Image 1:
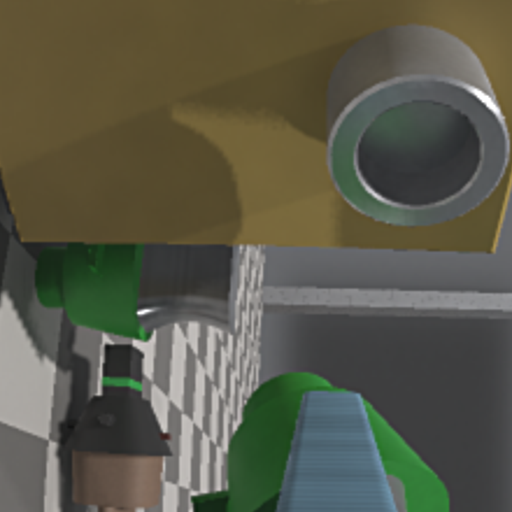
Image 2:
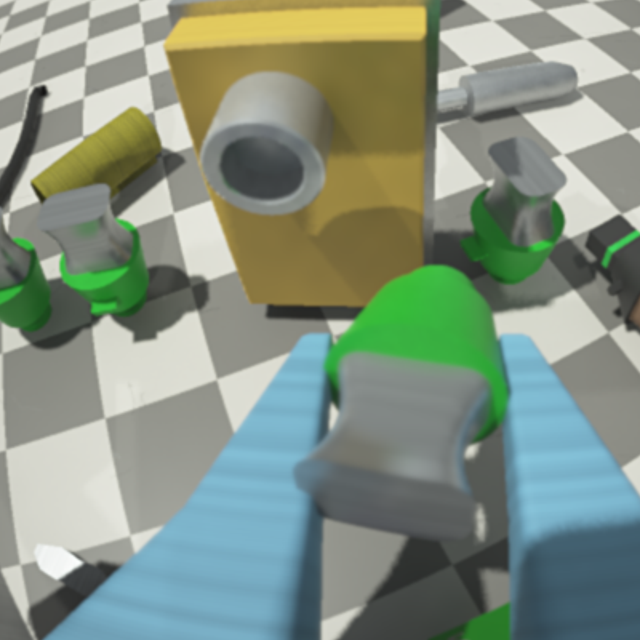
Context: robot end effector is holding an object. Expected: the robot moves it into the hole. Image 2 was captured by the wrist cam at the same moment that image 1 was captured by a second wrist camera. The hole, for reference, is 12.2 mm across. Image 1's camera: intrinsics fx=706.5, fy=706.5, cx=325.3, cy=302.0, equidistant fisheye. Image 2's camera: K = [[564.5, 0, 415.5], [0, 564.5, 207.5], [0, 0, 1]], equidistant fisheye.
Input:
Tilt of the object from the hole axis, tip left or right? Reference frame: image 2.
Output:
Right
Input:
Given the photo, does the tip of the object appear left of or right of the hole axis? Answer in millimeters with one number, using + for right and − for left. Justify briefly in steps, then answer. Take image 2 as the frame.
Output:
Tip at [439, 295], hole at [261, 172]
Gap along the axis ≈ 11.9 mm
Pushed straight in, it lands at [437, 231]
Its miss has a component of 183.5 px right
Scale that way ≈ 6.99 px/mm
Offset = 183.5 / 6.99 = 26.3 mm
Final answer: 26.3
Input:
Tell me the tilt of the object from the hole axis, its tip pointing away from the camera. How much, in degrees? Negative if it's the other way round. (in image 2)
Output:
15
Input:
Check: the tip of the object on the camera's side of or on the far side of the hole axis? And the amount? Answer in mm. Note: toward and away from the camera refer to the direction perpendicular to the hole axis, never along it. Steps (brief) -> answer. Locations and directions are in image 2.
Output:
Image 2: tip at [439, 295], hole at [261, 172]
Image 1: tip at [289, 408], hole at [419, 158]
Let g be the gap along the axis, d the offset away from image 2's camera, and s the offset to the right in image 2
s ≈ 26.2 mm
In image 2 it looks 9.4 mm out along the axis: 0.7 g + 0.7 d - 0.17 s = 9.4
In image 1 it looks 23.6 mm out along the axis: 0.57 g - 0.34 d + 0.75 s = 23.6
Solving: g = 11.7 mm, d = 8.1 mm
Final answer: 8.1 mm to the far side
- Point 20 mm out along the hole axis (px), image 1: [445, 307]
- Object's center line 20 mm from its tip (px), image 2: [410, 404]
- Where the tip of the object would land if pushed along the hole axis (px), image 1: [292, 327]
